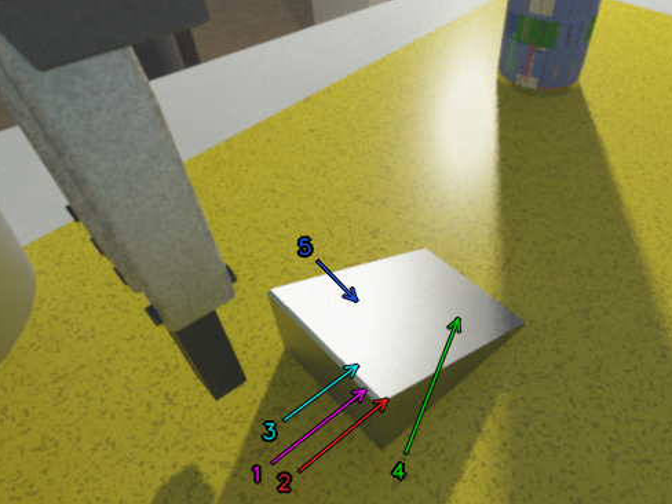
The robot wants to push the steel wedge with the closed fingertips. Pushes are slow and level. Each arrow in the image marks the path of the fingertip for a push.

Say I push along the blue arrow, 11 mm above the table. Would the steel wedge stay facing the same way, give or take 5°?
Yes.
